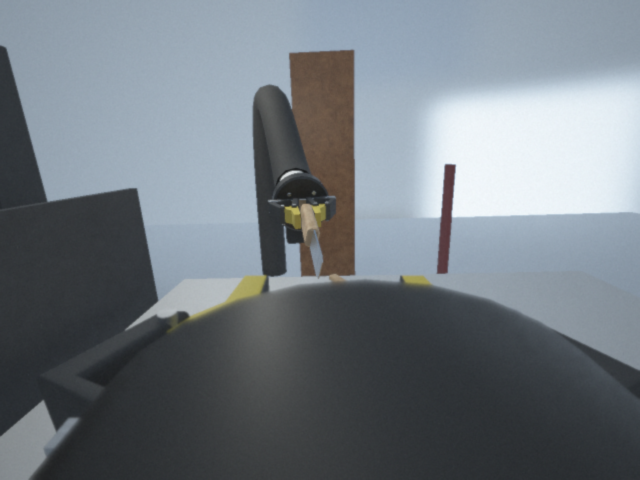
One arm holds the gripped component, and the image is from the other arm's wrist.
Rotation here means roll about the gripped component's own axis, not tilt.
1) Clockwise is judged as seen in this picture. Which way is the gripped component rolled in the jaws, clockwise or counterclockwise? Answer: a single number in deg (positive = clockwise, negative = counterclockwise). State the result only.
13
